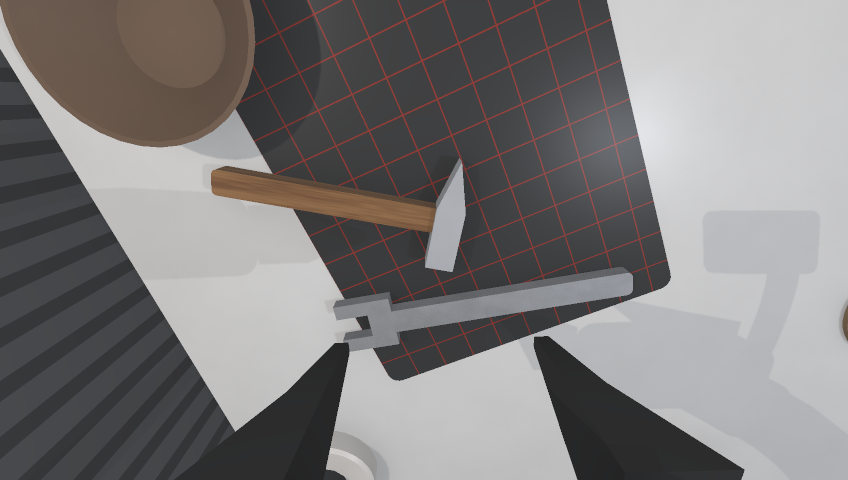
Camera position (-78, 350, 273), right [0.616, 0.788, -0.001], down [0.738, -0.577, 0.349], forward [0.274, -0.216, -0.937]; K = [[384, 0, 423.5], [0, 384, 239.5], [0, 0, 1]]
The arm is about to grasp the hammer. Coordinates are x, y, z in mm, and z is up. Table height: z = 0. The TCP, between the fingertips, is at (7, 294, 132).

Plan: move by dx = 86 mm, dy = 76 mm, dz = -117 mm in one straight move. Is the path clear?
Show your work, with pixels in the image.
Path of the gripper's tip: (441, 344) to (585, 273)
Height above the table: 132 mm to 14 mm
Nothing is in the way.
Answer: Yes
